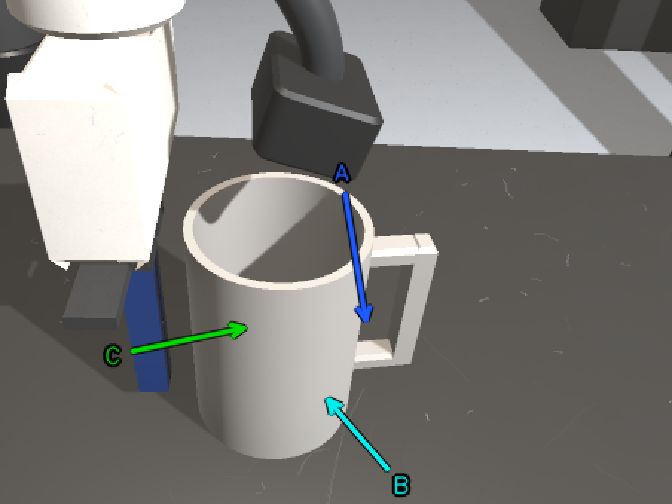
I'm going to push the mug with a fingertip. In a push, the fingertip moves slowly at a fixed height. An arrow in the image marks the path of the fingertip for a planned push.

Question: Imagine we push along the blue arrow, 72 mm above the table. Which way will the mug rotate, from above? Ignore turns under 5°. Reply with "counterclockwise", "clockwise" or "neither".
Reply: clockwise
